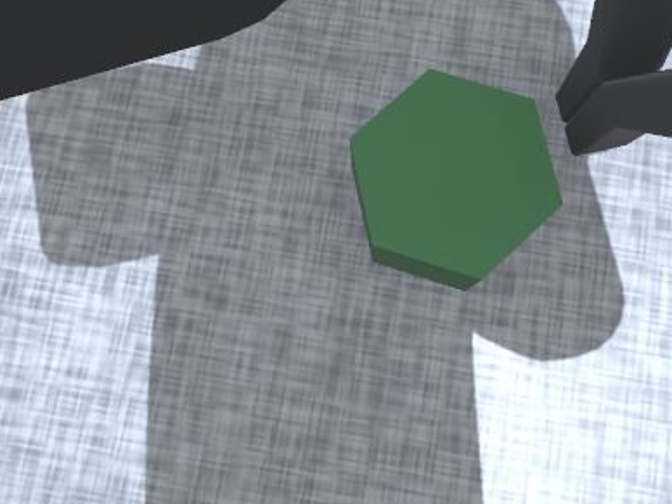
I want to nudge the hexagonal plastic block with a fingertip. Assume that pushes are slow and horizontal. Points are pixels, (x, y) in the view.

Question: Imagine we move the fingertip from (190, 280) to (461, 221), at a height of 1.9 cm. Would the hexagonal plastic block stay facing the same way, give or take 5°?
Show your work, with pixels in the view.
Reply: In the view, it goes mostly right.
The center of mass is at (448, 185). Projected to the push's height, it's at (450, 181).
The push's line passes below the center of mass.
Pushing right, below the center of mass, turns it counterclockwise.
Answer: No.
